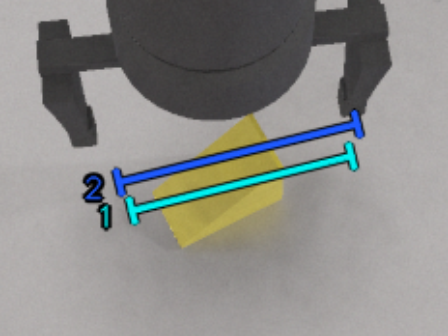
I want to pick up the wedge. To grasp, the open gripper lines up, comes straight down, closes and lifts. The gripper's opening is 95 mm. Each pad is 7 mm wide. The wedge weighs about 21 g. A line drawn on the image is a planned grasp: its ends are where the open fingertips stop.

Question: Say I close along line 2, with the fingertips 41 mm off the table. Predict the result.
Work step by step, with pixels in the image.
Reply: Open fingertips: (118, 182) and (357, 124)
Way in: clear.
Between the pads: nothing. They close 7 mm short of it.
Answer: The fingers miss it, and close on air.
